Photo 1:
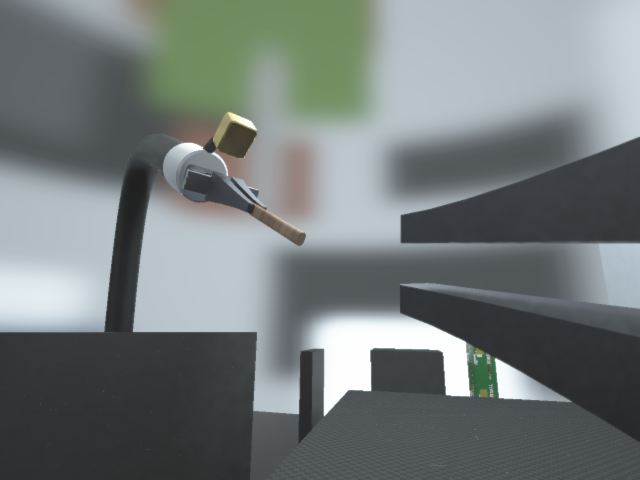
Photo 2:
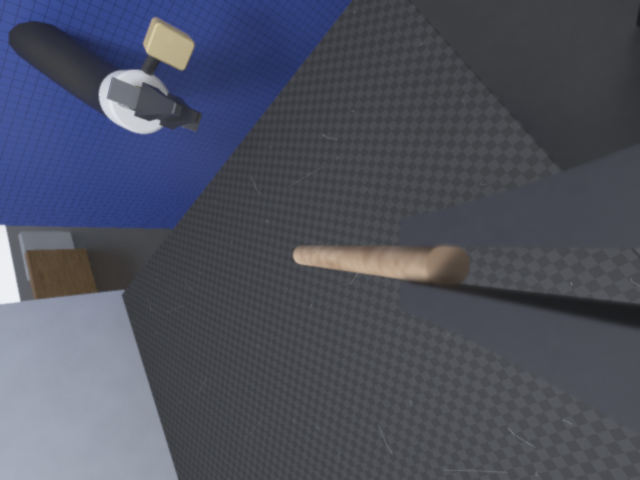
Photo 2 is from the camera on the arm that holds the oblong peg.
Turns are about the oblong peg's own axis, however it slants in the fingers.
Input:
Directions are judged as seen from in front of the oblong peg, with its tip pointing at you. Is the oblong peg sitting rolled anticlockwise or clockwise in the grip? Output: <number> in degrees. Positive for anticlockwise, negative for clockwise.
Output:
0
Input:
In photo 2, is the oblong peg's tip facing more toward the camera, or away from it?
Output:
away
